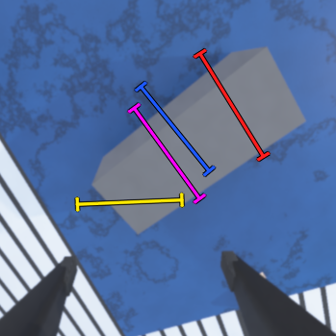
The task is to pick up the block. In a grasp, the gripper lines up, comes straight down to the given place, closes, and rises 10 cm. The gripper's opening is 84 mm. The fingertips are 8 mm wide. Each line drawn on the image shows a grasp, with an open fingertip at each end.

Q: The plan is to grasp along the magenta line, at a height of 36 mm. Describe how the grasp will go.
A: It's held firmly, and lifts cleanly.
